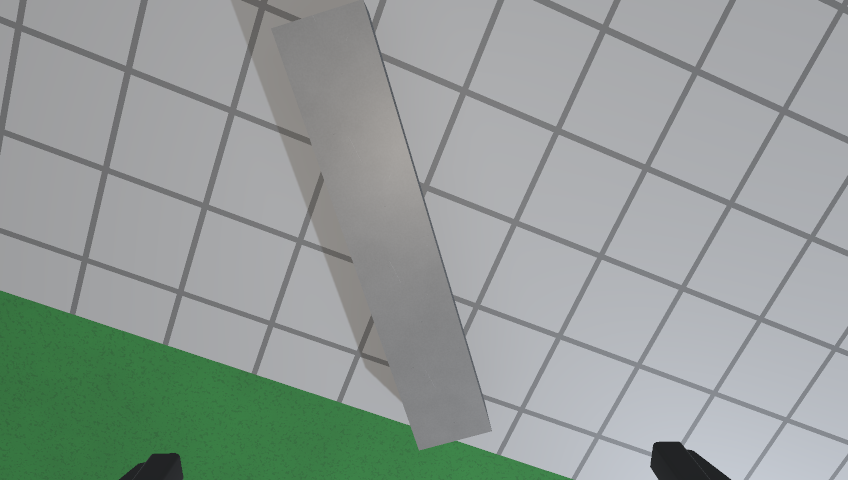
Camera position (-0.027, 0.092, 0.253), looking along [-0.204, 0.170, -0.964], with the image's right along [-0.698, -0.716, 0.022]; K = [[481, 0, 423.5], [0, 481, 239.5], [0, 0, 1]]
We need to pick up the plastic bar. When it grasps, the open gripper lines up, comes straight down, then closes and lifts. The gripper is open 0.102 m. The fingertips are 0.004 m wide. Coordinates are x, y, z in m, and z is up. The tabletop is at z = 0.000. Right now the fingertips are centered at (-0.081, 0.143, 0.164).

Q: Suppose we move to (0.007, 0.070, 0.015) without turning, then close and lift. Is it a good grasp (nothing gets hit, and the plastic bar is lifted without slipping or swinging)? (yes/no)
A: no

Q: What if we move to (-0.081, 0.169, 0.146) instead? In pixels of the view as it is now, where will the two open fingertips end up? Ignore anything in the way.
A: (152, 475) and (541, 465)

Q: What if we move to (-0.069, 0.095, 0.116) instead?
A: (328, 224) and (676, 219)

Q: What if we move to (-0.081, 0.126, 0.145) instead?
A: (260, 370) and (668, 361)

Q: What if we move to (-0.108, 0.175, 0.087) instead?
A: (276, 415) and (535, 409)
